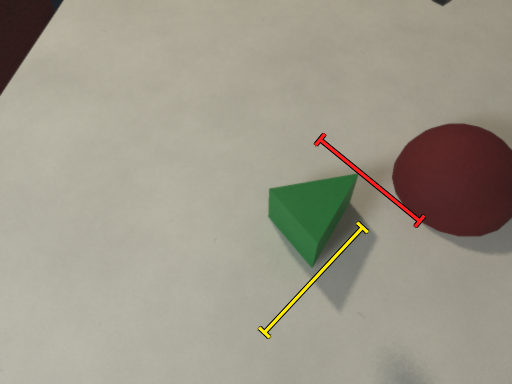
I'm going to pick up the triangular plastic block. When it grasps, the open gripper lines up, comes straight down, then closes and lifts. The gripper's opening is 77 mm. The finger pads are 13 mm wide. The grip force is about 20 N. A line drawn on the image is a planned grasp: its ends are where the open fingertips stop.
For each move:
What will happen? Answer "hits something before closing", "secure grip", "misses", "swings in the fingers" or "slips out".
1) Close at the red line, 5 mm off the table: hits something before closing
